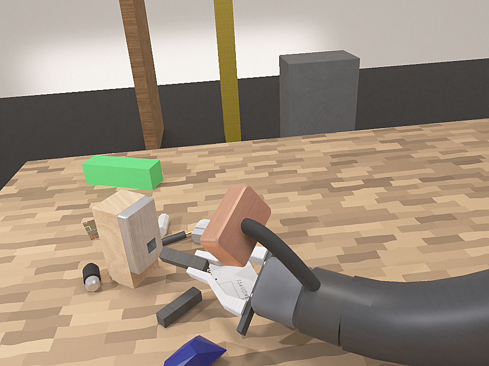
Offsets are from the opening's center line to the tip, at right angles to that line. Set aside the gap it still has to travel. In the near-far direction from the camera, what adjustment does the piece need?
Move it farther from the camera.

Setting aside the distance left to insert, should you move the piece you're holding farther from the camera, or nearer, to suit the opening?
Farther

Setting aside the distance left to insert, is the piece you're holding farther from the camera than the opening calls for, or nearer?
Nearer

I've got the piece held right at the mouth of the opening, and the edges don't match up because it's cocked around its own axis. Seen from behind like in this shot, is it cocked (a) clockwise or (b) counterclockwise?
b

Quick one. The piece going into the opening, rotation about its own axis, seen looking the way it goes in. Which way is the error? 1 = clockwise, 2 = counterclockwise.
2

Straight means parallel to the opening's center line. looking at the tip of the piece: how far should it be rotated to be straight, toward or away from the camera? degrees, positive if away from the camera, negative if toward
+10°

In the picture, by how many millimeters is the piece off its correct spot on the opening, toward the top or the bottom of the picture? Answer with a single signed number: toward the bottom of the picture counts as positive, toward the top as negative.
+5.0 mm

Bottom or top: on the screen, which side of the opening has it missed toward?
bottom
